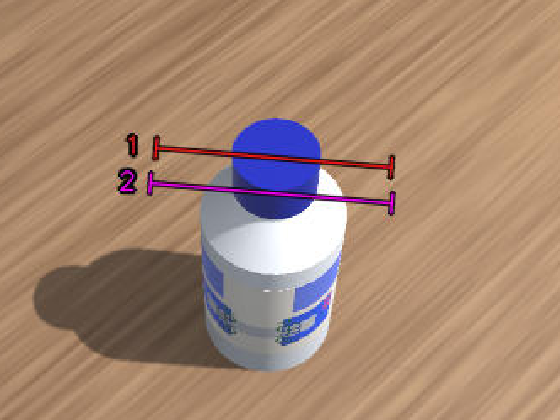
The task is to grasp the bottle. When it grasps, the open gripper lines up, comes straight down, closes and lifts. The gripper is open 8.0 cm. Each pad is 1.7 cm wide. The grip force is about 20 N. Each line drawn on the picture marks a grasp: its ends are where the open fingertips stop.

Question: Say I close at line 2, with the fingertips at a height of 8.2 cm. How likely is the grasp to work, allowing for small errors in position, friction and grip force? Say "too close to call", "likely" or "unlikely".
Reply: likely
